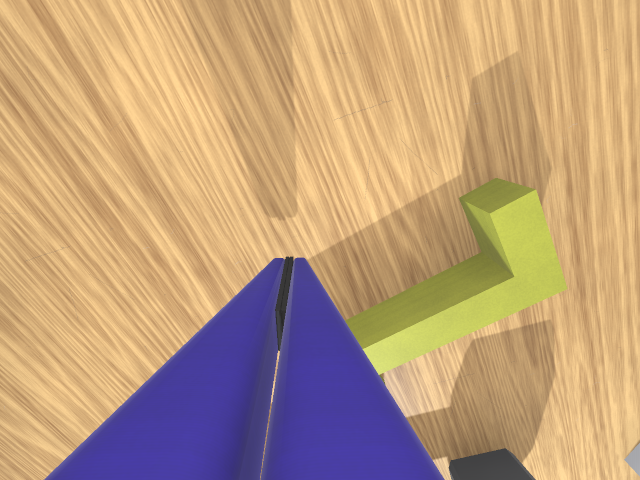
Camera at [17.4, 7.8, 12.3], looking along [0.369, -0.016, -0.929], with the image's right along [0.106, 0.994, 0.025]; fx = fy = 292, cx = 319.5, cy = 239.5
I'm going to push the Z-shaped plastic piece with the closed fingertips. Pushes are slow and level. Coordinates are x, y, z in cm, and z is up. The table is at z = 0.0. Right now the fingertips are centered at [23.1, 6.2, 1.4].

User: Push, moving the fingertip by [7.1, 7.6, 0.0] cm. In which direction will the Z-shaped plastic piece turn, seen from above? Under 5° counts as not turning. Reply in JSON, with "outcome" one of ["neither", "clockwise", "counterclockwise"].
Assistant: {"outcome": "counterclockwise"}

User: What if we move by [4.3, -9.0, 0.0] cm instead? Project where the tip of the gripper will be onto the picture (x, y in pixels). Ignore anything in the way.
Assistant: [116, 371]
